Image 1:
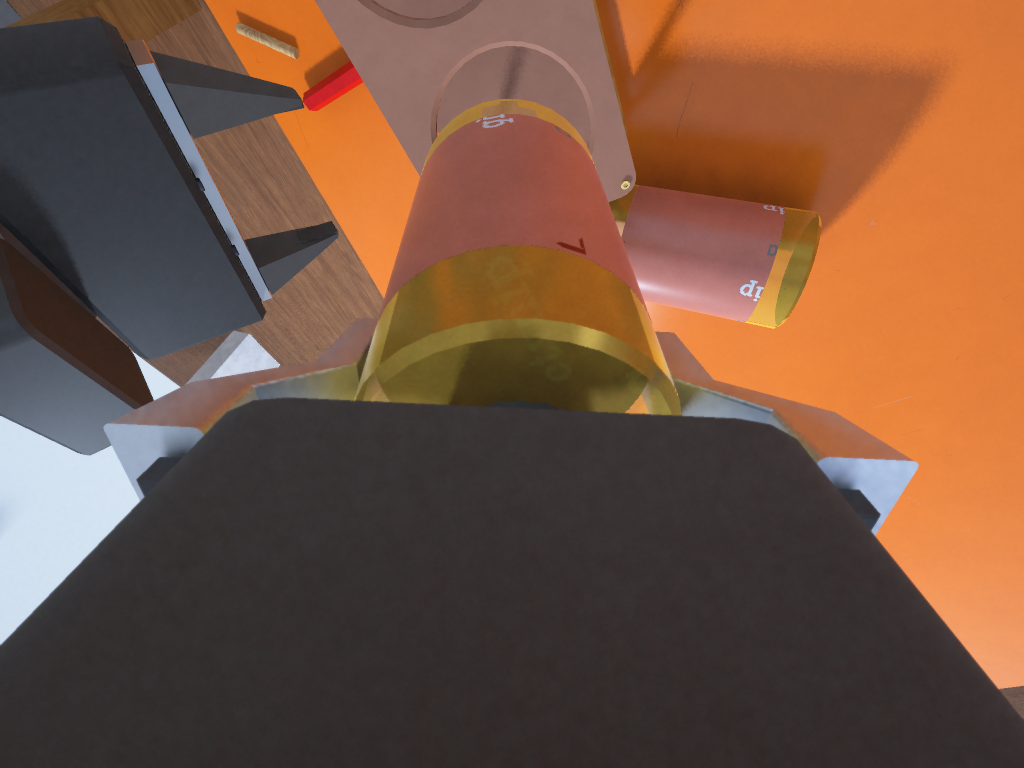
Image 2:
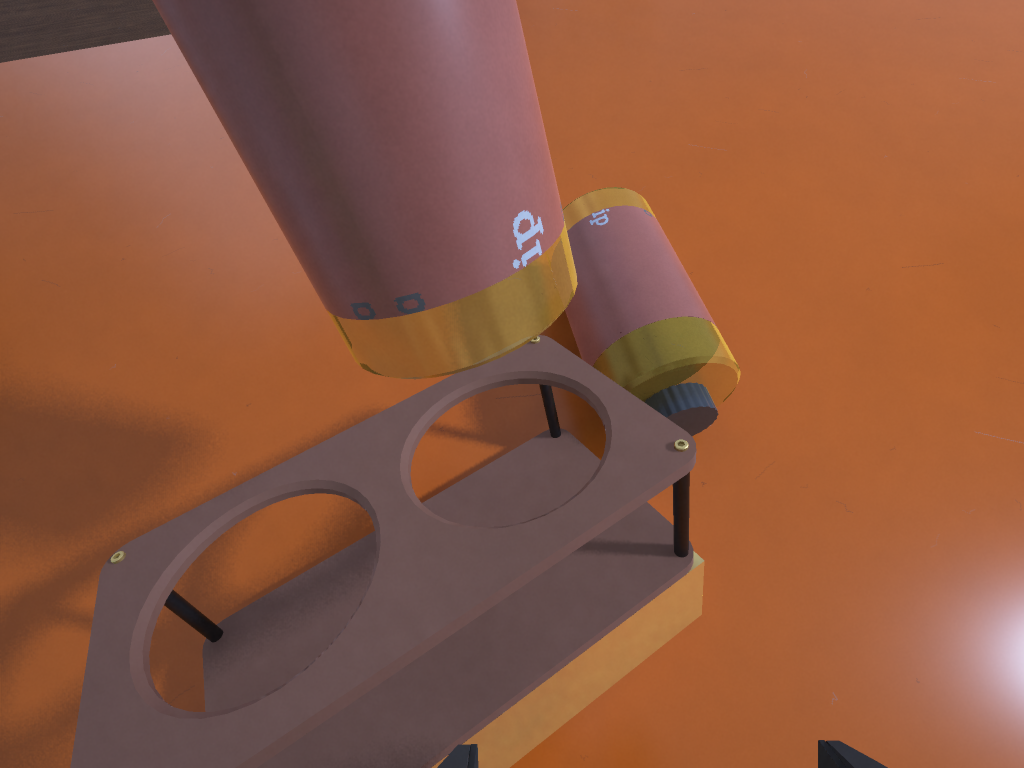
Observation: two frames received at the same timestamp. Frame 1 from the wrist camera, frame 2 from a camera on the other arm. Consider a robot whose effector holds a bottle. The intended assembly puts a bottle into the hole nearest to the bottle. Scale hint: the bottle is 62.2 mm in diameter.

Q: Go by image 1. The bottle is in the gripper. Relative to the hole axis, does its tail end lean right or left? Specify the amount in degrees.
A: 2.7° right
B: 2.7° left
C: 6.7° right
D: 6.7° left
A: A
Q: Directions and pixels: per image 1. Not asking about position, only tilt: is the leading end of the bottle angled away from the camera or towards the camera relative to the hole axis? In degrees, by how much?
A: 3.8° away
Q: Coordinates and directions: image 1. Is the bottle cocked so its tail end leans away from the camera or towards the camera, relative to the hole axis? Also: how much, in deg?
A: 3.8° towards
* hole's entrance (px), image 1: (512, 139)
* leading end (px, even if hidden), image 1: (509, 194)
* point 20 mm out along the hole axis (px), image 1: (510, 160)
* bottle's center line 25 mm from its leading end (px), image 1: (510, 228)
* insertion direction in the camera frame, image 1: [0.04, -0.76, 0.65]
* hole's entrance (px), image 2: (503, 437)
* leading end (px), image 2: (464, 312)
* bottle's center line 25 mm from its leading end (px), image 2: (430, 222)
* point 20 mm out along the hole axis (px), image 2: (488, 390)
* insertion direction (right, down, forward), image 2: [0.21, 0.76, 0.62]
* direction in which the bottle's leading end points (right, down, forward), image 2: [0.28, 0.77, 0.57]
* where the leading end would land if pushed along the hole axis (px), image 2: (503, 436)
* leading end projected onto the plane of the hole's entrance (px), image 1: (513, 140)
